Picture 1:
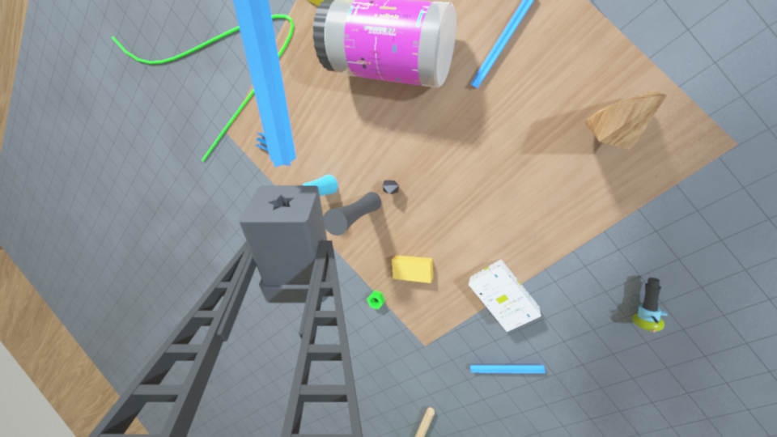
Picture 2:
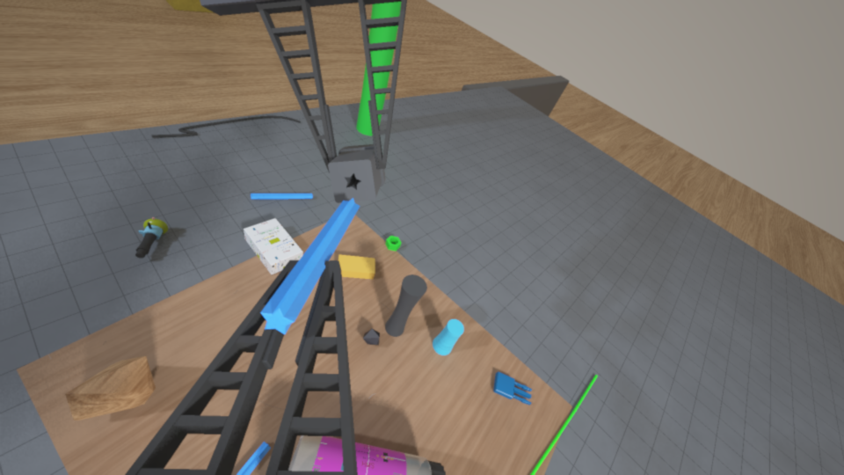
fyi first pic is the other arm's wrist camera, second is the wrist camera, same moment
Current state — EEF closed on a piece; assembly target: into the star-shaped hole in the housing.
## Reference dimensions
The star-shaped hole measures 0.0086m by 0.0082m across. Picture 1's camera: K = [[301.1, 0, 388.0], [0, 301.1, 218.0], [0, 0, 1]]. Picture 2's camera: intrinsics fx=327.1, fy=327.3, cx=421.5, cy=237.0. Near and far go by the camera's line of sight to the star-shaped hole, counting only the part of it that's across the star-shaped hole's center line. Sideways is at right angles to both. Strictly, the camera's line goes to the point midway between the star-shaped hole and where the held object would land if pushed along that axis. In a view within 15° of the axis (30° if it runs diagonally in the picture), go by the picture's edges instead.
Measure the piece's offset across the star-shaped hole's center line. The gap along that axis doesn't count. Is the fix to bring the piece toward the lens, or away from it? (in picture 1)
Toward the lens, 8 mm.
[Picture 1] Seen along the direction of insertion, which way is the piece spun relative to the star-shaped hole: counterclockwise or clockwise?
It's spun clockwise.
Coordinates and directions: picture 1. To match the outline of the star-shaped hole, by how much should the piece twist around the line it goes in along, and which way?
Anticlockwise, 5°.
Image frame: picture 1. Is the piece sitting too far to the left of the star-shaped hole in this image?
No
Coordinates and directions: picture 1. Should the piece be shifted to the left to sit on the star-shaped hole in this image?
Yes
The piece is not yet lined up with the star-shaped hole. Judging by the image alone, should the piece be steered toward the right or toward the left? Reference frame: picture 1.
Toward the left
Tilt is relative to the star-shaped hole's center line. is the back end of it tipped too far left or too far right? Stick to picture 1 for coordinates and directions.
right
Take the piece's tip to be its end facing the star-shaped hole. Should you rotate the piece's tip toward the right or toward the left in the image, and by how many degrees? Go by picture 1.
Toward the right, 2°
